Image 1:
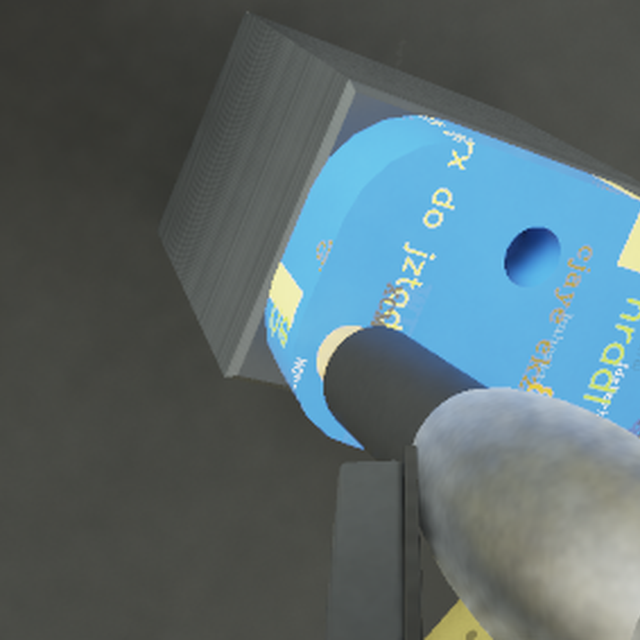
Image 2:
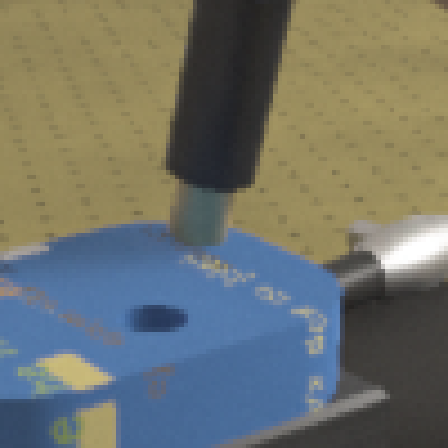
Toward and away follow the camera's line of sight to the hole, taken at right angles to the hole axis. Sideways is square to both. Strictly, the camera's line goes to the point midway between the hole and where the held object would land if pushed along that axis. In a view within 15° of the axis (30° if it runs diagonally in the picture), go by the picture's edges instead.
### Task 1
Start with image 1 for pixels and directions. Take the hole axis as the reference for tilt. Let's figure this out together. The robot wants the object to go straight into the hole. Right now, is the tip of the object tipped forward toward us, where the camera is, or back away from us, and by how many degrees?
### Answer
Back away from us, 9 degrees.
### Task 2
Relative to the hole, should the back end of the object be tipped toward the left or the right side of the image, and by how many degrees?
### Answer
Toward the left side, 8 degrees
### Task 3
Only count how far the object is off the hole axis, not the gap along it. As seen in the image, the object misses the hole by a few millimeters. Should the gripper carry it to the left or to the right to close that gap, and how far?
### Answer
To the right, 22.1 mm
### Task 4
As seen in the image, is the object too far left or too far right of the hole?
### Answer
Too far left
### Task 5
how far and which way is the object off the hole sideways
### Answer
22.1 mm left
